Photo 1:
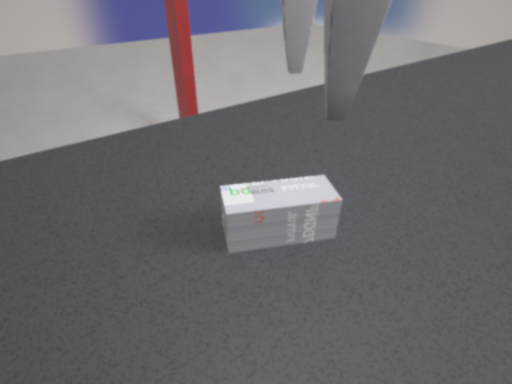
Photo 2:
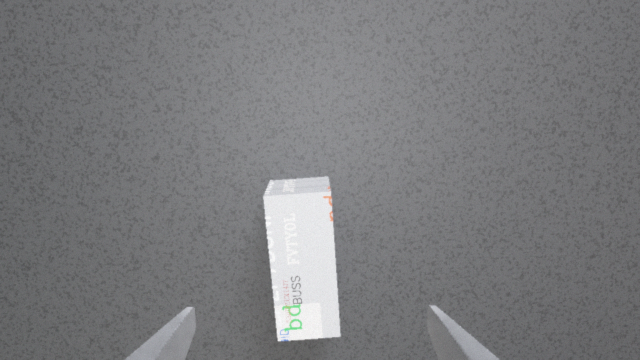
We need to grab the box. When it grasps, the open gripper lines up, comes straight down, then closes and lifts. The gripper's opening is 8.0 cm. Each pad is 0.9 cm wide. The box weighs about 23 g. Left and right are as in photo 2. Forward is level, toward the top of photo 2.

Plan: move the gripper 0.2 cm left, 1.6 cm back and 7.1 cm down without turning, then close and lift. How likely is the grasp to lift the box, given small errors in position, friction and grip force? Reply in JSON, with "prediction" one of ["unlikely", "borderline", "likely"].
{"prediction": "borderline"}

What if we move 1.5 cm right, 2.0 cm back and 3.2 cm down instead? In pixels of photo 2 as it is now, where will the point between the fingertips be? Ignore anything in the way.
(347, 319)

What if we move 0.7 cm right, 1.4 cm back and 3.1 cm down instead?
(328, 307)
